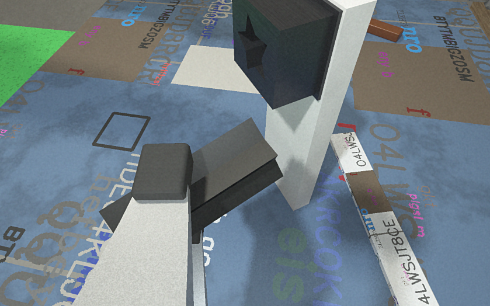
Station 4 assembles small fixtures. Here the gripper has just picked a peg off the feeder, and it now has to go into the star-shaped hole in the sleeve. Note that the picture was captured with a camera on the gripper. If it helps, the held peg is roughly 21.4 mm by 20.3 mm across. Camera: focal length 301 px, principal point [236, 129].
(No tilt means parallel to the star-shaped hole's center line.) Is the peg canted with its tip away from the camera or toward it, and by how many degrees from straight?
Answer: Tip toward the camera, 7°

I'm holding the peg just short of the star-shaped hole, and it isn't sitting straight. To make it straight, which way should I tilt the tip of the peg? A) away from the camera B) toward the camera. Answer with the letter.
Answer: A

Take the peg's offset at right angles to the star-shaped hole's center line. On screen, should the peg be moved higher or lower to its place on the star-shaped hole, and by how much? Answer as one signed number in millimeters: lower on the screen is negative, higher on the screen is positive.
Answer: +32 mm

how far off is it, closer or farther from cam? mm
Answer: closer, 22 mm

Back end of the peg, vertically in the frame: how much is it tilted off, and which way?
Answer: 12°, down

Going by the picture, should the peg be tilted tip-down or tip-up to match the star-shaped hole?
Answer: tip-down

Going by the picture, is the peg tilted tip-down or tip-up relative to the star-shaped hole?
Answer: tip-up
